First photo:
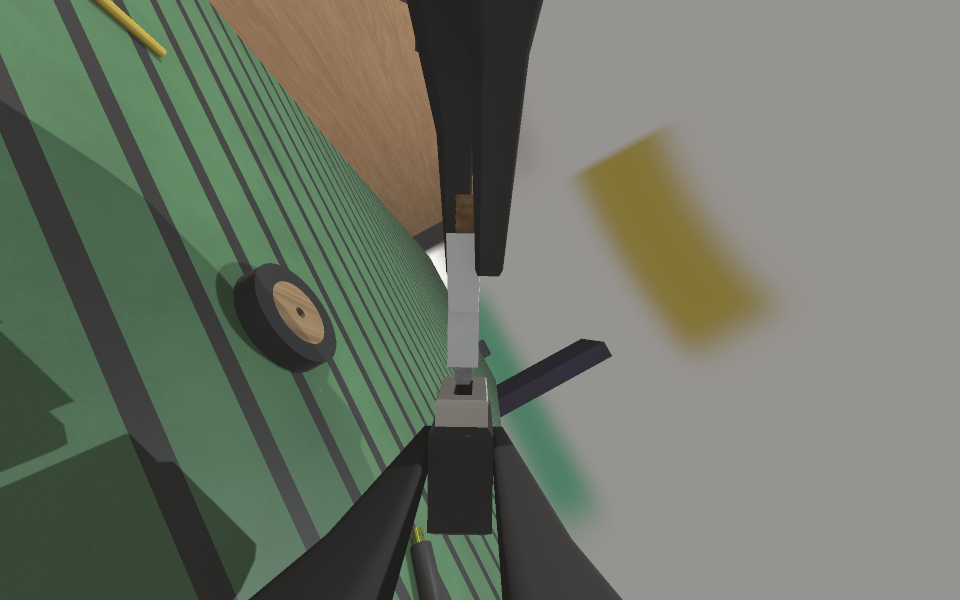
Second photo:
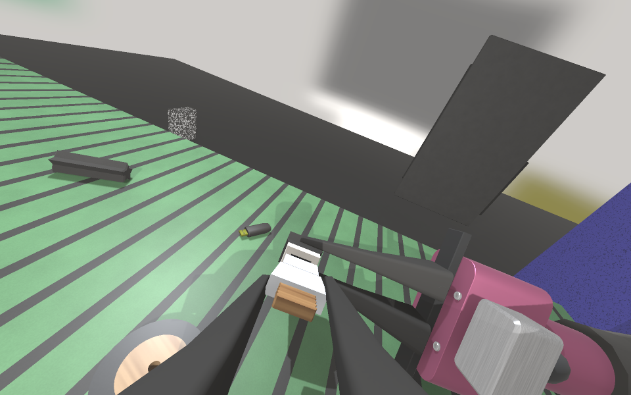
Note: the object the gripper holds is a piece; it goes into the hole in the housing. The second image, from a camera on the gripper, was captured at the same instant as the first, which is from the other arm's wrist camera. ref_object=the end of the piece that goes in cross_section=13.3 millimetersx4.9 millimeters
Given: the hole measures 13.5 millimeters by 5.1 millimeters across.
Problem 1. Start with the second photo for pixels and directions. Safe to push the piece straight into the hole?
Yes. It's lined up and straight, so guide it straight in.
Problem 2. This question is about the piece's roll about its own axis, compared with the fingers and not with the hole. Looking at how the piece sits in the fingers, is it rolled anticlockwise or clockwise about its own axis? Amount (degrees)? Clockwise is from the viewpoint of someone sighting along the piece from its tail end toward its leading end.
Clockwise, 20°
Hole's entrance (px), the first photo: (463, 387)
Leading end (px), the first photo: (464, 379)
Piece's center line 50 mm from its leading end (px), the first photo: (466, 206)
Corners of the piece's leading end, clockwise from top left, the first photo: (458, 374), (471, 374), (470, 384), (456, 384)
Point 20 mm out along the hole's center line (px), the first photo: (464, 319)
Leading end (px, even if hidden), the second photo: (299, 262)
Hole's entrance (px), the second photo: (299, 261)
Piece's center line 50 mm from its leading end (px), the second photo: (294, 307)
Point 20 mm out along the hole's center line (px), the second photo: (298, 273)
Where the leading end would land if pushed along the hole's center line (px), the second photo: (299, 261)
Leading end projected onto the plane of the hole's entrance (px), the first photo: (463, 387)
